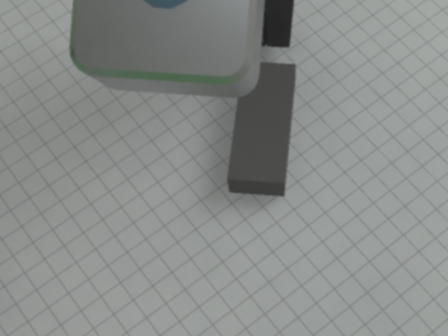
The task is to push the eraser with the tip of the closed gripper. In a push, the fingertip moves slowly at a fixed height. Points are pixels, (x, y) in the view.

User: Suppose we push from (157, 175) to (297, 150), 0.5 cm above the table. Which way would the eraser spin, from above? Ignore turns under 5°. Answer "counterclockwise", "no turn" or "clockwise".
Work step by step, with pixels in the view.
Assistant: In the view, it goes mostly right.
The center of mass is at (263, 127).
The push's line passes below the center of mass.
Pushing right, below the center of mass, turns it counterclockwise.
Answer: counterclockwise
